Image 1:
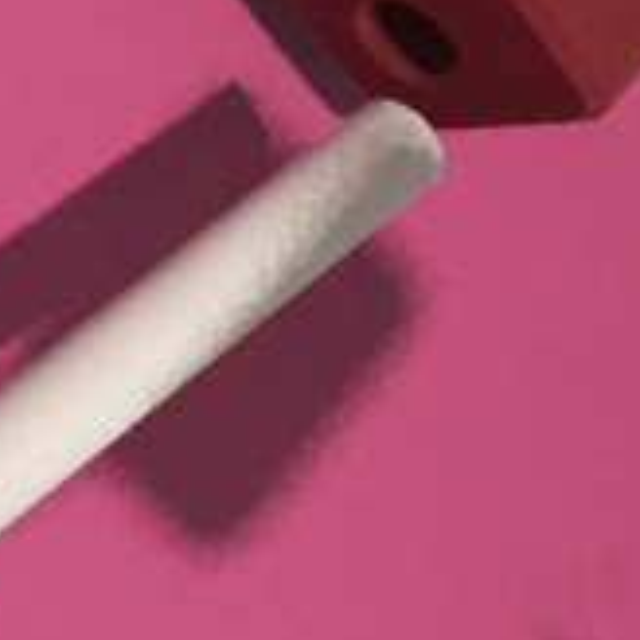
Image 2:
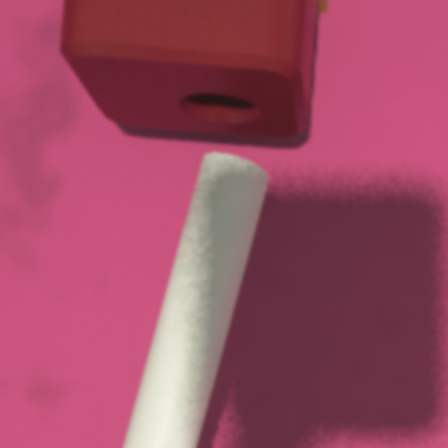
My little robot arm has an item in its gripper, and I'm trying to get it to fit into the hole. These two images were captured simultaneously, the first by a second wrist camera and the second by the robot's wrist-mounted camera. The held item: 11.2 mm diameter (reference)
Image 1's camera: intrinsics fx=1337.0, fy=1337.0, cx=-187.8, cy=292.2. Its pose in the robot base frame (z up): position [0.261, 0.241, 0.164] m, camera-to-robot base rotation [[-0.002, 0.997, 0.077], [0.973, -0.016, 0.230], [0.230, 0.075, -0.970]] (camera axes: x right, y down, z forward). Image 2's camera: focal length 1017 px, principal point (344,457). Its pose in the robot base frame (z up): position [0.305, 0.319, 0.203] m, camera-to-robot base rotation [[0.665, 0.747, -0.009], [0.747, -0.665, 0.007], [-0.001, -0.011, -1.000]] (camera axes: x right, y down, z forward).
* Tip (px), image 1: (400,142)
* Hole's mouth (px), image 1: (405,44)
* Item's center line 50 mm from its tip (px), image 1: (59,411)
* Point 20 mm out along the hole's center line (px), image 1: (291,163)
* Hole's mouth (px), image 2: (220,108)
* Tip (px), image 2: (236,168)
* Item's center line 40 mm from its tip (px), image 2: (172,400)
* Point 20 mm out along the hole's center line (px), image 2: (210,224)
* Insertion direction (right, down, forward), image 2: [0.08, -1.00, 0.01]
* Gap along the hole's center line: 12.1 mm
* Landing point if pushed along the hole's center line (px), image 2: (242,95)
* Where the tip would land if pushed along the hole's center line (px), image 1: (471,68)
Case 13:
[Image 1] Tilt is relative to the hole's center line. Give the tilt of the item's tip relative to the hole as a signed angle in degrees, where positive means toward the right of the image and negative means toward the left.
+7.3°
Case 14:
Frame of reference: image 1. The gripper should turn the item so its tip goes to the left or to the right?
So the tip goes to the left.
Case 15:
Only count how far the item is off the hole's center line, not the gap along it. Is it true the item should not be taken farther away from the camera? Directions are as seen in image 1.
No
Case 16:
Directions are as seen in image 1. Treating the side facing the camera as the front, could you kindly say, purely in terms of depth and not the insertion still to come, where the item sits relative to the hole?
In front of it
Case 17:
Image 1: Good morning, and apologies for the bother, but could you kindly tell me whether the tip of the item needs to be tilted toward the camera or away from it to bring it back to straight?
Toward
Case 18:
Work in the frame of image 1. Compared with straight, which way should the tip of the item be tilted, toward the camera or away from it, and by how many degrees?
Toward the camera, 7.9°
